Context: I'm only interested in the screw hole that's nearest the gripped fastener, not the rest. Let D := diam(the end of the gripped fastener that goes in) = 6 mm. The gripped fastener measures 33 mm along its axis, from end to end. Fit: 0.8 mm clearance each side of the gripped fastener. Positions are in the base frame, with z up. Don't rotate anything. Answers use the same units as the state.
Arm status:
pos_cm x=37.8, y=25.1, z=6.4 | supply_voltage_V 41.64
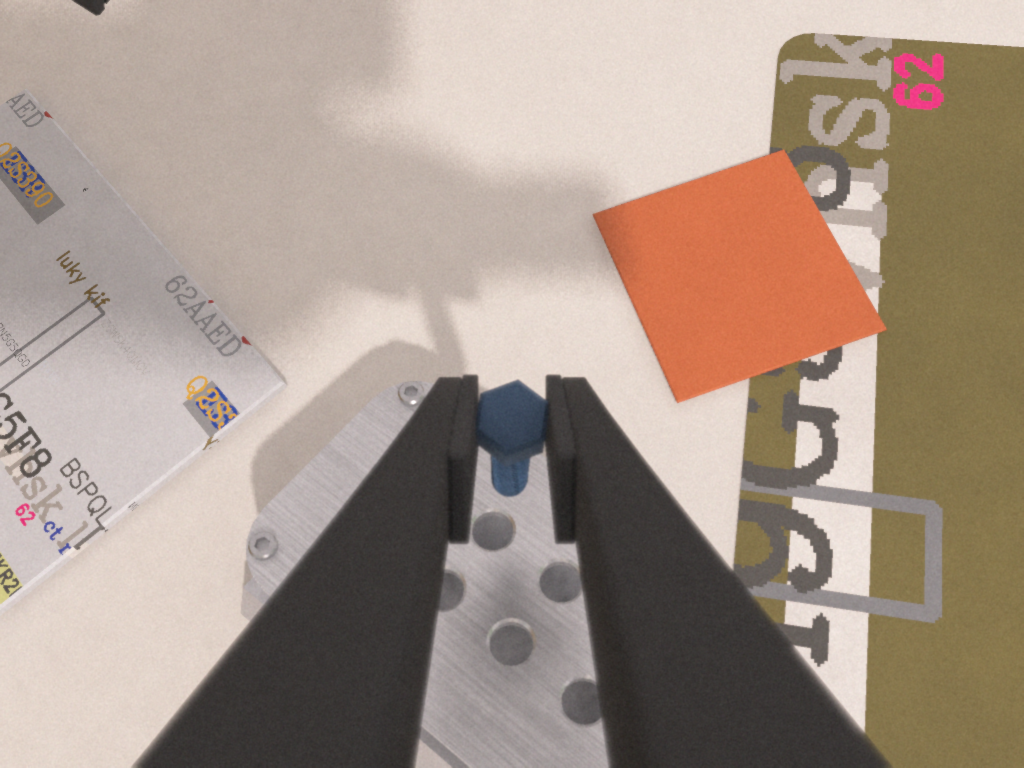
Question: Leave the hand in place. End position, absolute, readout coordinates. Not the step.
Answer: x=37.8, y=25.1, z=6.4

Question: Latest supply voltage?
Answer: 41.64 V
